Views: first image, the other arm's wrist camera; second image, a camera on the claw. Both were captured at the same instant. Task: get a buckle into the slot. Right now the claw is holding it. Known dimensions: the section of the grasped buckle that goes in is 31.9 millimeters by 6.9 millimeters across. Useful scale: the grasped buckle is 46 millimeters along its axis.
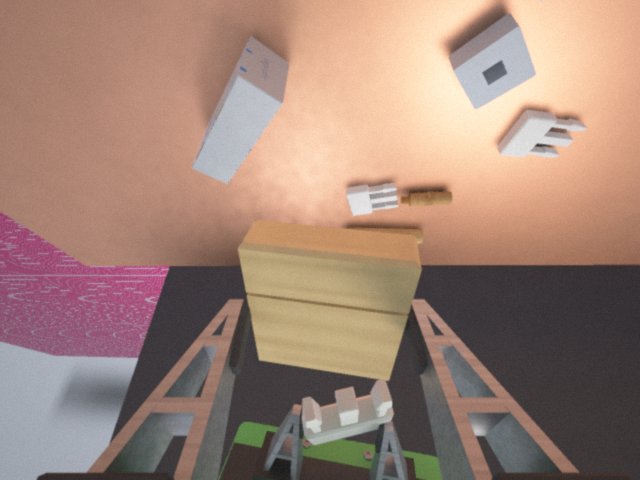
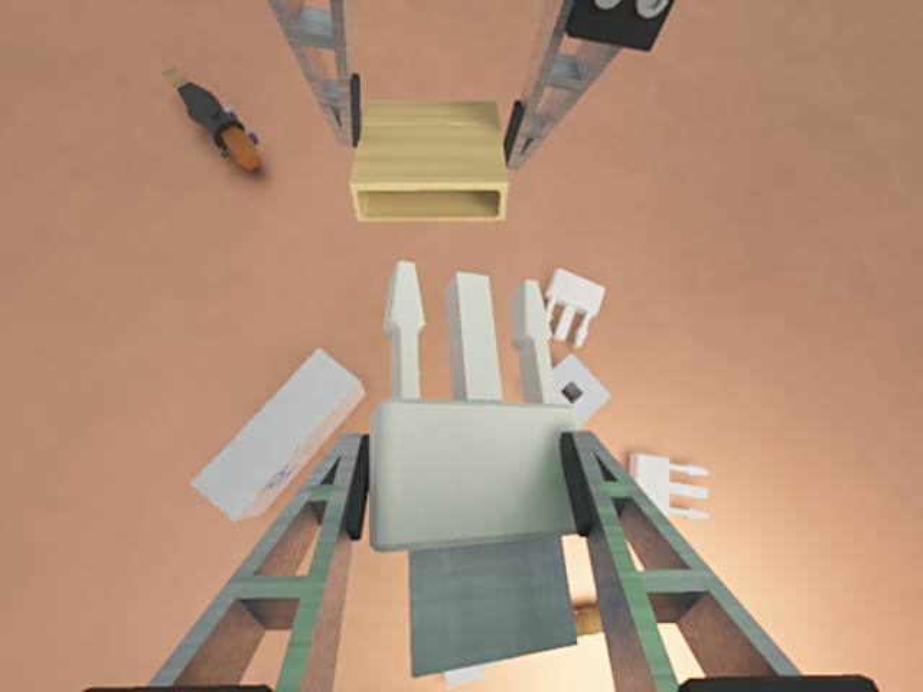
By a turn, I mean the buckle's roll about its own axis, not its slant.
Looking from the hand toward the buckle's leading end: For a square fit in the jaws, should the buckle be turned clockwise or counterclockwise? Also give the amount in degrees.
Counterclockwise, 20.4°

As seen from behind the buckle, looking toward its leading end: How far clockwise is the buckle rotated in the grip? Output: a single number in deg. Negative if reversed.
+20.4
